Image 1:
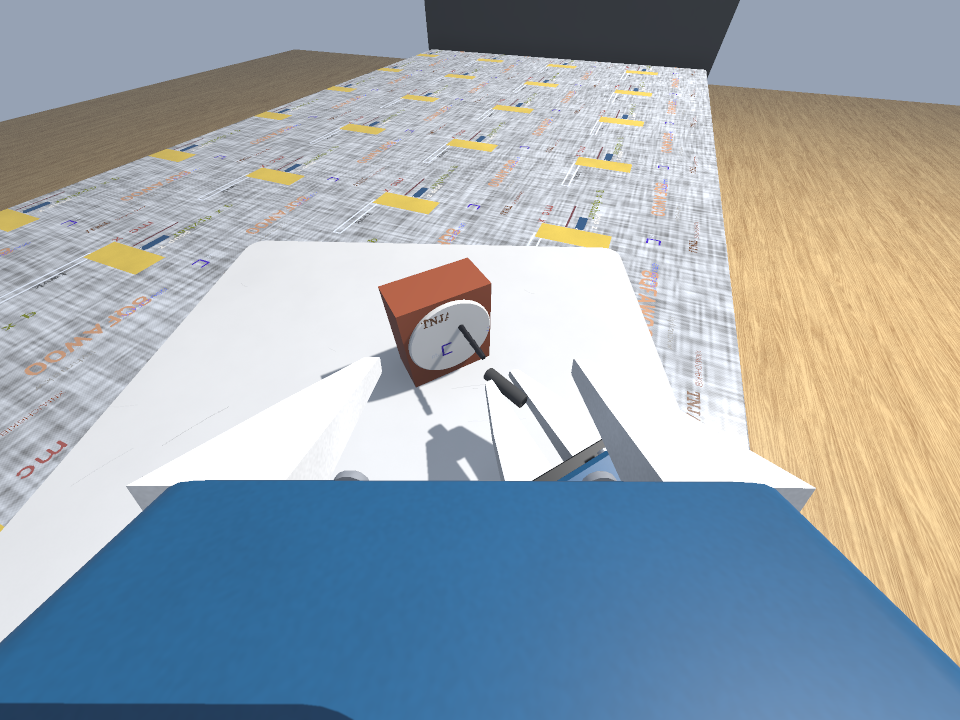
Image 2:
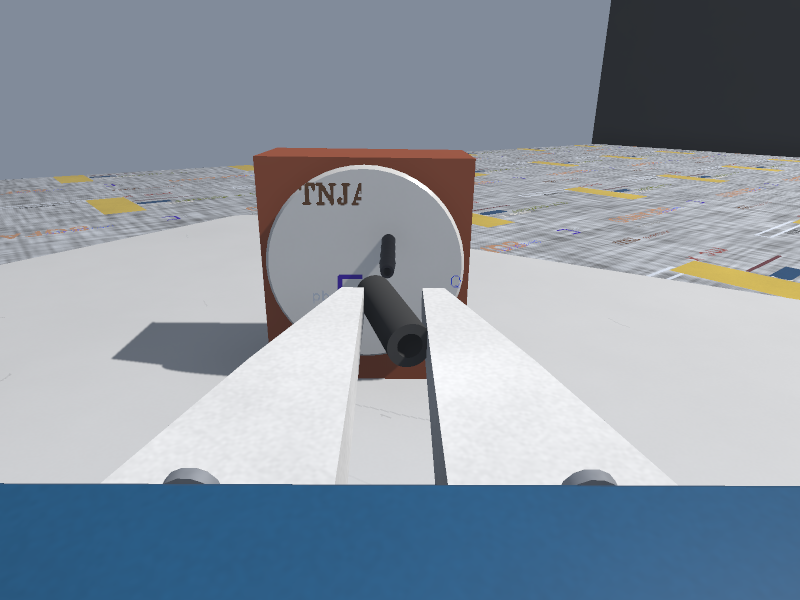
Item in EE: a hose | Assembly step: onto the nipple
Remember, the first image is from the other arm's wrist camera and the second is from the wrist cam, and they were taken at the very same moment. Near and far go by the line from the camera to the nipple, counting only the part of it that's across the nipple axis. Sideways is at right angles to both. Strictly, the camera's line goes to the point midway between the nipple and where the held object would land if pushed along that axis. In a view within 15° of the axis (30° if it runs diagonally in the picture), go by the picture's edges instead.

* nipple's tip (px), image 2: (387, 271)
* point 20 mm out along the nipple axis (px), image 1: (501, 382)
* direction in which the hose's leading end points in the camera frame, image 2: [-0.27, -0.35, 0.90]
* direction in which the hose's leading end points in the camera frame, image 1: [-0.70, -0.56, 0.43]
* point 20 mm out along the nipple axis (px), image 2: (385, 302)
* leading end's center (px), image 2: (373, 292)
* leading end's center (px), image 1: (488, 373)
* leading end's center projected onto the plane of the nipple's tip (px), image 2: (375, 277)
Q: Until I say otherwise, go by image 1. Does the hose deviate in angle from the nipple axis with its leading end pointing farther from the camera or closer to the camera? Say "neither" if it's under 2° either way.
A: closer
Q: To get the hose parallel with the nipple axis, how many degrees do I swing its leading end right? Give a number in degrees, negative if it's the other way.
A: +14
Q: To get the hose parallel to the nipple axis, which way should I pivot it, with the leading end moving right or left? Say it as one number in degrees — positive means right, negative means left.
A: +14
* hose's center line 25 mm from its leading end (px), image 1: (521, 399)
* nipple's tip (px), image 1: (483, 357)
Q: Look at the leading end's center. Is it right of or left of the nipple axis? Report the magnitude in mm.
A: left, 3 mm
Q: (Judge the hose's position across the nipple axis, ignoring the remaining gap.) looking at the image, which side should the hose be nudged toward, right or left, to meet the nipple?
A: right
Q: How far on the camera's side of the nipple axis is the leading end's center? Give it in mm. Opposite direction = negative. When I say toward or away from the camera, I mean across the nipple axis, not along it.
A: 0
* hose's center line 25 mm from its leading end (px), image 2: (406, 341)
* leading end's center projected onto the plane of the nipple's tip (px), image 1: (479, 361)
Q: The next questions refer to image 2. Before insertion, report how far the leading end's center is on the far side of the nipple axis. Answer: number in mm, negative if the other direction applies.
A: +2
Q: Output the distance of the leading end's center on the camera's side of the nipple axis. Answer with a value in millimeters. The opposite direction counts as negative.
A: -2
